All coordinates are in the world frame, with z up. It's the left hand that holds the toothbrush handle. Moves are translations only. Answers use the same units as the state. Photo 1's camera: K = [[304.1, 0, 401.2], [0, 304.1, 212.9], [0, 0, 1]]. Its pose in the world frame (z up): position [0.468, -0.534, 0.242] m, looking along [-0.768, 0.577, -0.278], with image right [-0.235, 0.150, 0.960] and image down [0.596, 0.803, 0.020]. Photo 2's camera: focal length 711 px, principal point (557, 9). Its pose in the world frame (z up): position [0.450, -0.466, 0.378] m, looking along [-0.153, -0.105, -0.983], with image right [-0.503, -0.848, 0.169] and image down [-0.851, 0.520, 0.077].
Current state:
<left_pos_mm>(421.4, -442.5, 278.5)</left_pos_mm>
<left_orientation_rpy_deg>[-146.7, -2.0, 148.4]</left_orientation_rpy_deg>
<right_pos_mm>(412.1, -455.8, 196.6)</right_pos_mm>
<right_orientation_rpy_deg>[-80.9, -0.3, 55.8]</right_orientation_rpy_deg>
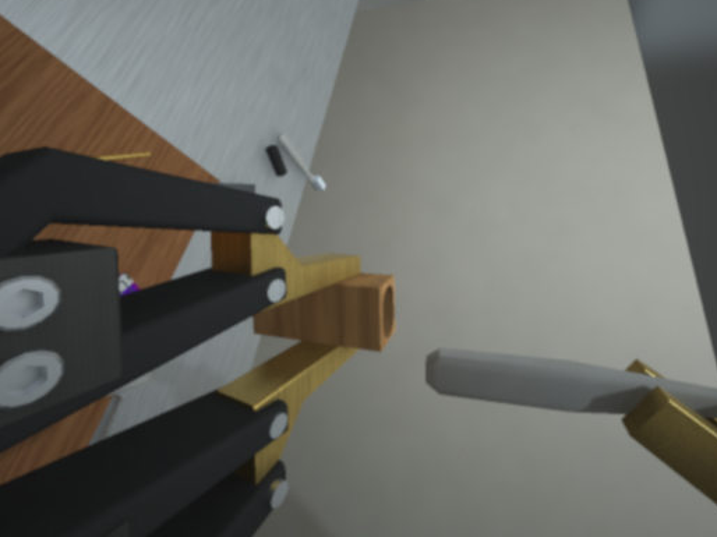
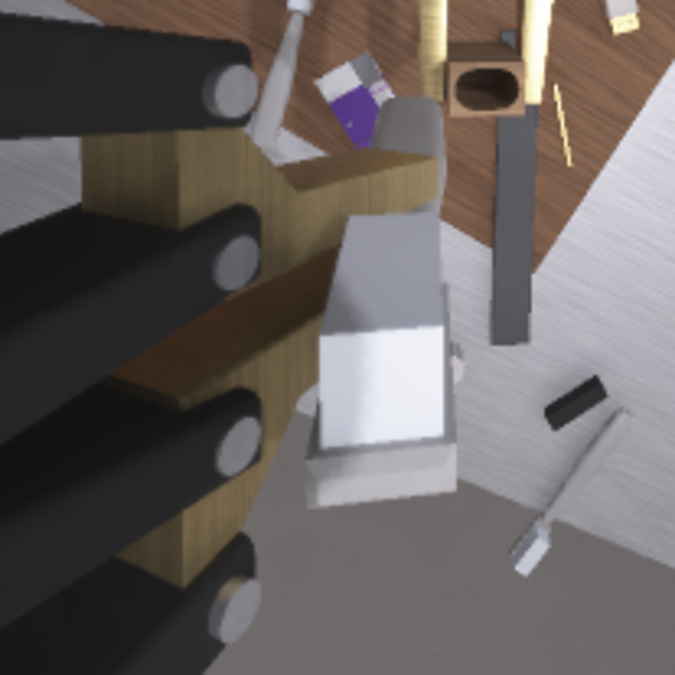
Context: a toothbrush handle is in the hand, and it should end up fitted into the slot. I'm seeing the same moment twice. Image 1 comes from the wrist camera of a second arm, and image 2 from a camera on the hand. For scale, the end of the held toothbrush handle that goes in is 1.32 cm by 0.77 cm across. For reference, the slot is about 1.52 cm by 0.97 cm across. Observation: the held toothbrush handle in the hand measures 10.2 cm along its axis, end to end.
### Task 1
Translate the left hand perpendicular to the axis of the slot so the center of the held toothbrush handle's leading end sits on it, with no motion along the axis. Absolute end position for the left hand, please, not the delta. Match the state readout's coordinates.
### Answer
(414.0, -458.2, 278.3)
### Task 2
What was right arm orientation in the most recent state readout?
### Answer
[-80.9, -0.3, 55.8]
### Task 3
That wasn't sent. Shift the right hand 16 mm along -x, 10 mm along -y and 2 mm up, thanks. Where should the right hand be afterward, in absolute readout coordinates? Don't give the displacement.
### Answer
(396.1, -465.8, 198.6)
